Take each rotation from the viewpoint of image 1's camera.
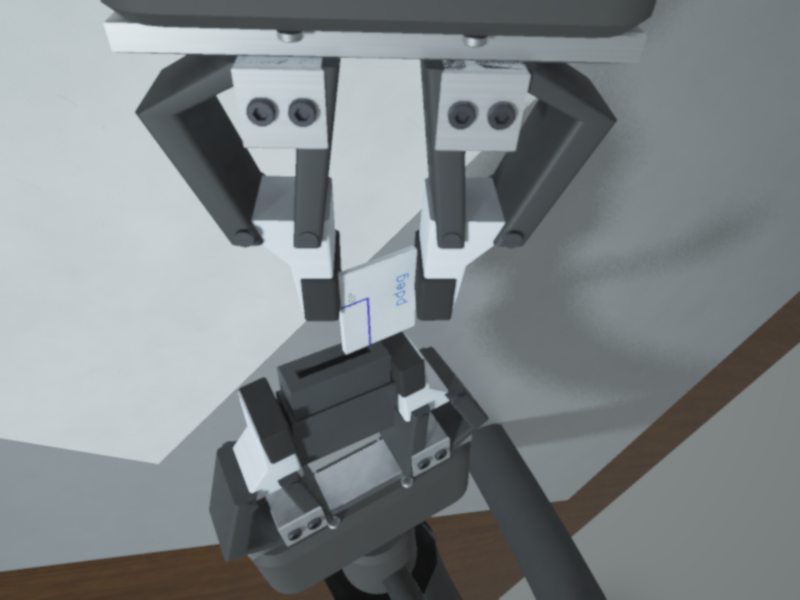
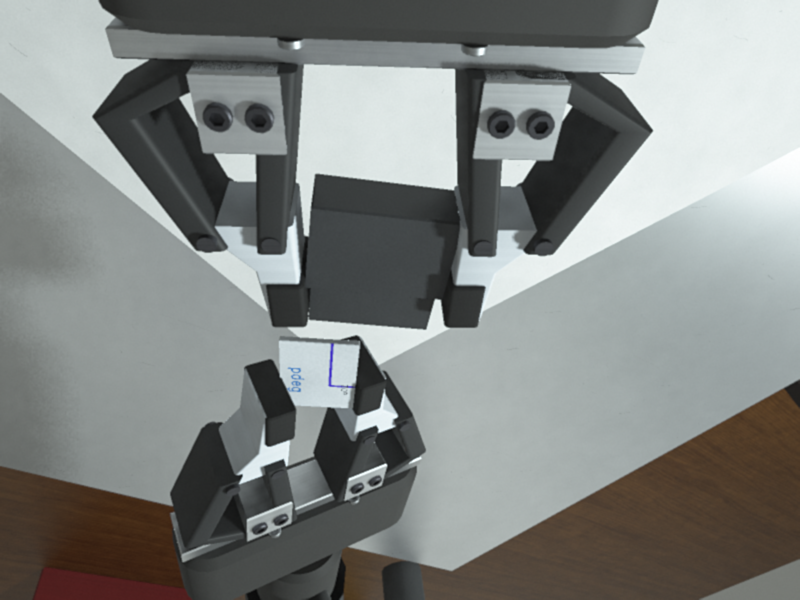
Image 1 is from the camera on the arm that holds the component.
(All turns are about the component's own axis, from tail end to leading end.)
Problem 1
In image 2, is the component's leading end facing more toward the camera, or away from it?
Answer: Toward

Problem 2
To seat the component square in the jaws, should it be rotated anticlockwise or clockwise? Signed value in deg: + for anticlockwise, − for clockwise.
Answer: -27
